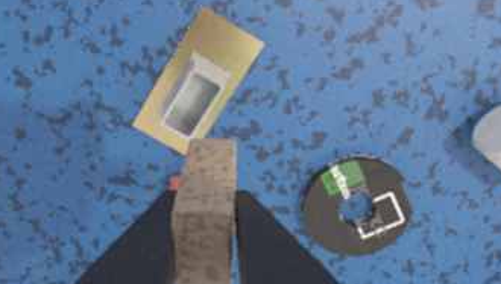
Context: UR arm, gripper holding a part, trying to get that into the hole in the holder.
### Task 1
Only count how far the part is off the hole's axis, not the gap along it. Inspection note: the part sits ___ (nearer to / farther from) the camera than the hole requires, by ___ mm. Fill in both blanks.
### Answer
Nearer to, 6.2 mm
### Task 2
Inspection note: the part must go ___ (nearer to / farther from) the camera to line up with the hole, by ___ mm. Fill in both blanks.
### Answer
Farther from, 6.2 mm
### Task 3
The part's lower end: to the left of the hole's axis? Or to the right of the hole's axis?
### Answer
Right
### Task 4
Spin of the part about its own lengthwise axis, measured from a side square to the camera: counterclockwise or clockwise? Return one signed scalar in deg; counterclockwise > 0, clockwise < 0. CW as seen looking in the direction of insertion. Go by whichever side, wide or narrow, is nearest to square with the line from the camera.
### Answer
6
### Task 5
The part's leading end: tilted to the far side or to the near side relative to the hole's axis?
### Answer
Near side
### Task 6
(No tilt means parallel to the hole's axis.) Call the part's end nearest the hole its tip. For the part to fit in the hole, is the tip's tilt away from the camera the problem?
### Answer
No
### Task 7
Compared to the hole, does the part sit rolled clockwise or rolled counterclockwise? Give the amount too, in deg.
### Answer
Counterclockwise, 31 deg
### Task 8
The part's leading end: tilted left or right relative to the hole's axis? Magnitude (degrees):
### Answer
Right, 4 deg
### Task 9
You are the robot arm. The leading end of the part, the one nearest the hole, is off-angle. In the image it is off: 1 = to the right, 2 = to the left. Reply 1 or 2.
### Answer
1
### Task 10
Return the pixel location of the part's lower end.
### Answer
(212, 182)
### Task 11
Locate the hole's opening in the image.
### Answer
(192, 105)
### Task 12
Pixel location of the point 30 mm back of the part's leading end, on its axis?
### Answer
(202, 259)
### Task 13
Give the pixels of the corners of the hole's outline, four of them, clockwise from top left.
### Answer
(194, 71), (221, 87), (189, 137), (163, 123)
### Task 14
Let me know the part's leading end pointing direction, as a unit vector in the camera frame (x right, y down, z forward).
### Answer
[0.11, -0.45, 0.88]
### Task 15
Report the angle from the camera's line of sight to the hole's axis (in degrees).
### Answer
17 deg
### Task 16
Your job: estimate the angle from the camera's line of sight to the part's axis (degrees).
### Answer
32 deg
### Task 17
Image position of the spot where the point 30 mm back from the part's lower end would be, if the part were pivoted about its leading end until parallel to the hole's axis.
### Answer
(214, 246)
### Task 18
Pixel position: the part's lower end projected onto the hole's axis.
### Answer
(183, 202)
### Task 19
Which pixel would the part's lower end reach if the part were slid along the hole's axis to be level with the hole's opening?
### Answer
(210, 91)
